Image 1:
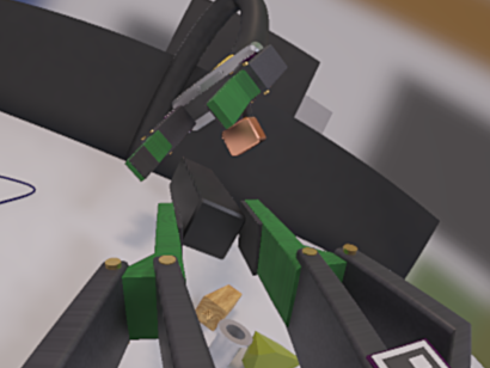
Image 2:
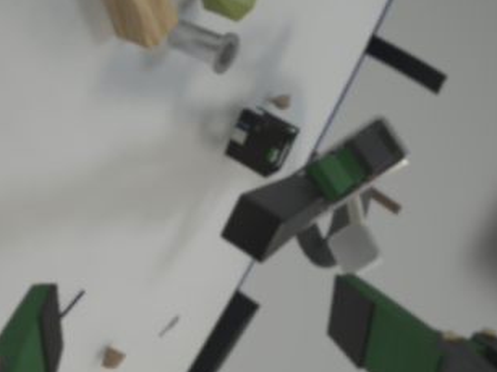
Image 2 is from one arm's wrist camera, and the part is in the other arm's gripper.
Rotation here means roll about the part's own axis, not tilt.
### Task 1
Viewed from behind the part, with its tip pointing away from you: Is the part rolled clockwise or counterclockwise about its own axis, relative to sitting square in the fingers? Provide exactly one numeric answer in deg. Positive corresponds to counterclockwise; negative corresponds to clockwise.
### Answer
-25

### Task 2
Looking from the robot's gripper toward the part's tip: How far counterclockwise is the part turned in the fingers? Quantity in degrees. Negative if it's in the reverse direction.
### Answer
-25

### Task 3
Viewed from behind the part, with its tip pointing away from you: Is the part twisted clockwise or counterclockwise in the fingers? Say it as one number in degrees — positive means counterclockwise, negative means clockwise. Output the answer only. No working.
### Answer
-25

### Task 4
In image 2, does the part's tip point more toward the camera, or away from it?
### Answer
toward
